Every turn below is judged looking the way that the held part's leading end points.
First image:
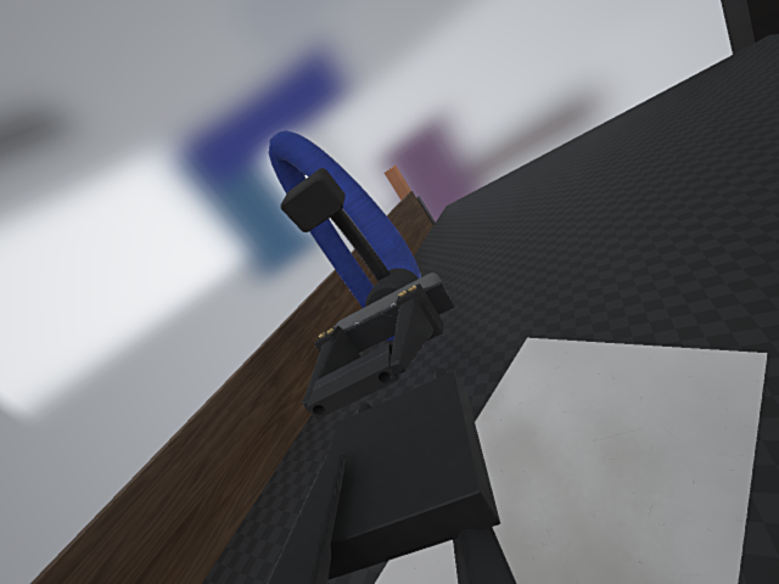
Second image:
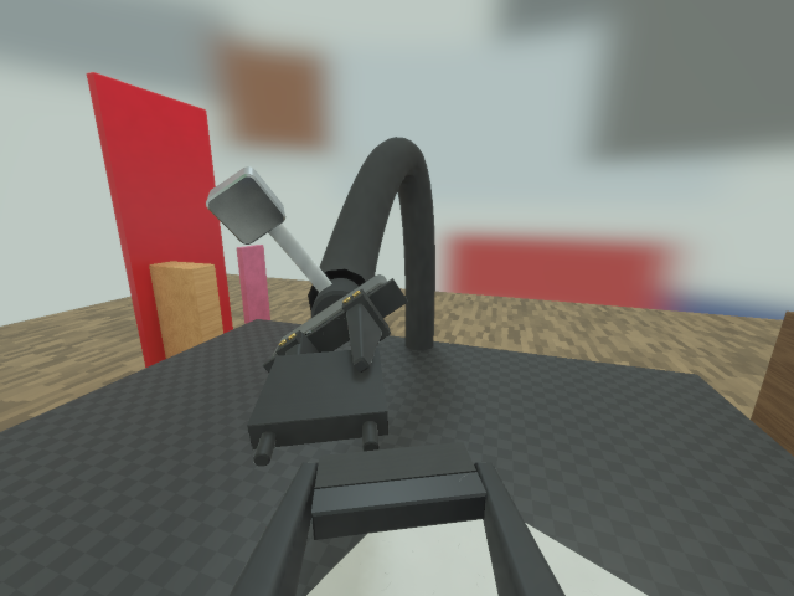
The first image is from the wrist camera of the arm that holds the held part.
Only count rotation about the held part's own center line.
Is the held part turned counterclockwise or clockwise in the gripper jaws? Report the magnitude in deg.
Counterclockwise, 30°

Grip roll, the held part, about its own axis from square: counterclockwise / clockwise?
Counterclockwise
